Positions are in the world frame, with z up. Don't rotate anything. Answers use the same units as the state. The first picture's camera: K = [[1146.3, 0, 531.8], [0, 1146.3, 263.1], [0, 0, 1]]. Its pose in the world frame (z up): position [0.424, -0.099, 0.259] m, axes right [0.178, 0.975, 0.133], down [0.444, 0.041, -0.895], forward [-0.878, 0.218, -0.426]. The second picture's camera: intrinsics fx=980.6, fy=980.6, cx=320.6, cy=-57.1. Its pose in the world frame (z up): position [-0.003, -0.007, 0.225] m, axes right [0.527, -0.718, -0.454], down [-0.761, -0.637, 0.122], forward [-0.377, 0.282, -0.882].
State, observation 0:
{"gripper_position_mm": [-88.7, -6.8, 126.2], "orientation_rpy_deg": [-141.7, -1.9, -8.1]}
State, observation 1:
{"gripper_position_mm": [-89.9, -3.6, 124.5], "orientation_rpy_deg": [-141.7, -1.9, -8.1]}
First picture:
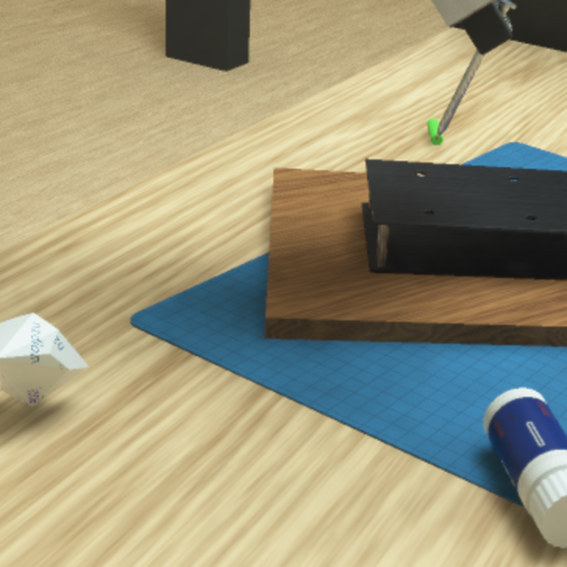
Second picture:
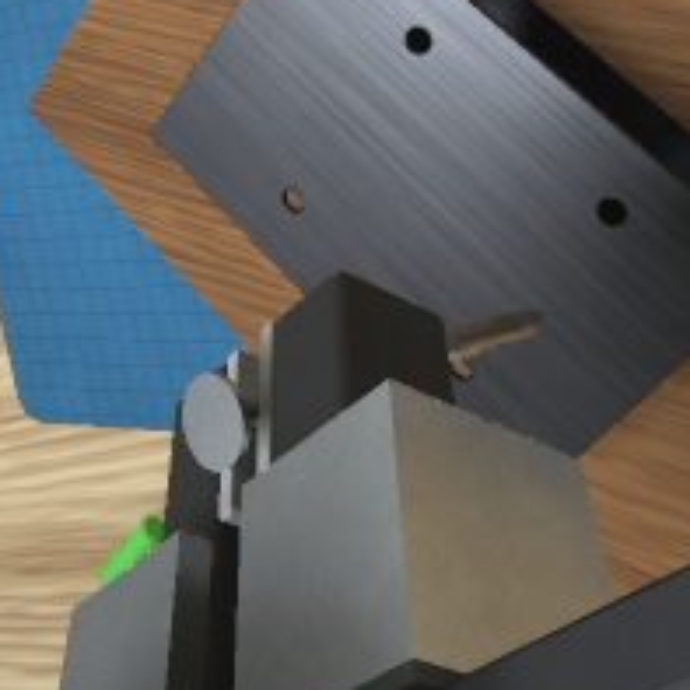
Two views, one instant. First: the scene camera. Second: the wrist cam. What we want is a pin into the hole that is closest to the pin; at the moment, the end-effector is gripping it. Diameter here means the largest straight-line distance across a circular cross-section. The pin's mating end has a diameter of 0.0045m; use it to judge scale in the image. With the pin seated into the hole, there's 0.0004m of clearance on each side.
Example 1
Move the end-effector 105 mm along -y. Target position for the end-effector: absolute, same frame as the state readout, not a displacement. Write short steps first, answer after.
Now at [-89.9, -3.6, 124.5]
Move by [0.0, -105.0, 0.0]
x: -89.9 + 0.0 = -89.9
y: -3.6 - 105.0 = -108.6
z: 124.5 + 0.0 = 124.5
Answer: [-89.9, -108.6, 124.5]
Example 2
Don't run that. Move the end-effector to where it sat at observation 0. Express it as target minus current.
[1.2, -3.2, 1.7]
